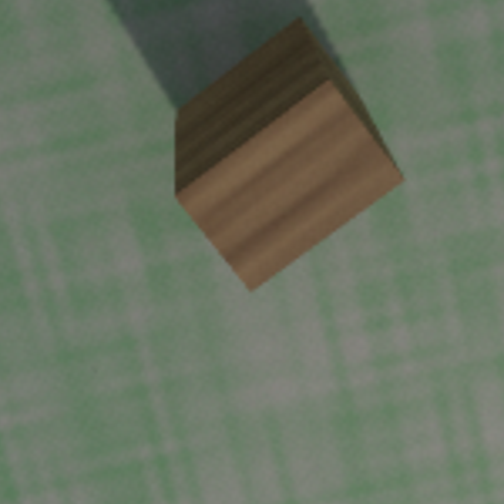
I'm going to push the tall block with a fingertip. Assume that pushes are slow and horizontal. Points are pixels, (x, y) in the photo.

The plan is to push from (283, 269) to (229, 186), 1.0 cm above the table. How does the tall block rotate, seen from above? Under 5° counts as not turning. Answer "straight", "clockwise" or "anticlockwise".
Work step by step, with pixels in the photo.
In the photo, it goes mostly up.
The center of mass is at (277, 141). Projected to the push's height, it's at (270, 114).
The push's line passes left of the center of mass.
Pushing up, left of the center of mass, turns it clockwise.
Answer: clockwise
